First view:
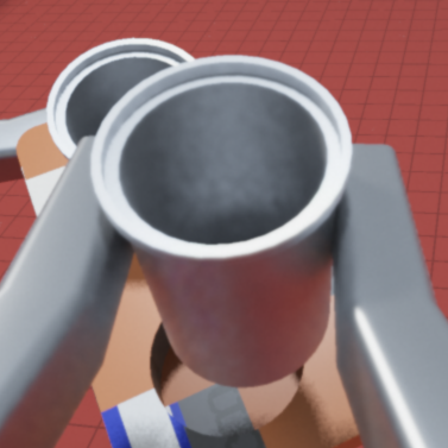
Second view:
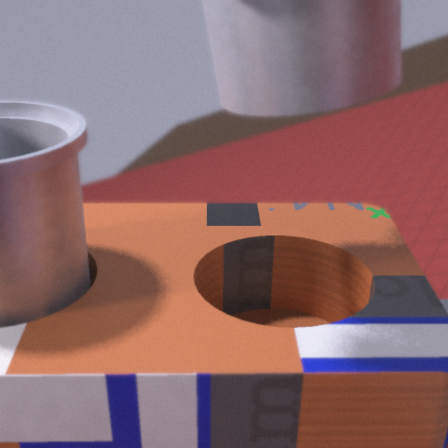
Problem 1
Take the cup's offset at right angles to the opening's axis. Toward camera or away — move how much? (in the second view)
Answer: 4.3 mm toward the camera.
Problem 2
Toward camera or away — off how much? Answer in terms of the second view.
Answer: 4.3 mm away from the camera.
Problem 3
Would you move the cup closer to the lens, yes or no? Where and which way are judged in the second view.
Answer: Yes
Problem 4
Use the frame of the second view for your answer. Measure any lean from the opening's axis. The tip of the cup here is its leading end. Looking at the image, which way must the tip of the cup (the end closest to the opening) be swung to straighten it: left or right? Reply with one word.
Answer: left
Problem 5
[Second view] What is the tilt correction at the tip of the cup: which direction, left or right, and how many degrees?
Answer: Left, 10°
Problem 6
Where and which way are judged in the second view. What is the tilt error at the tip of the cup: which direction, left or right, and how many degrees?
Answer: Right, 10°
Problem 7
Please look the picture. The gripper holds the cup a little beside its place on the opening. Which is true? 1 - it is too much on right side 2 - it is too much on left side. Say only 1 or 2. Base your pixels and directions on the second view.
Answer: 1
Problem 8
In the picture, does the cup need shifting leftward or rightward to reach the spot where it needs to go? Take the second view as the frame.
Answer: It needs shifting leftward.
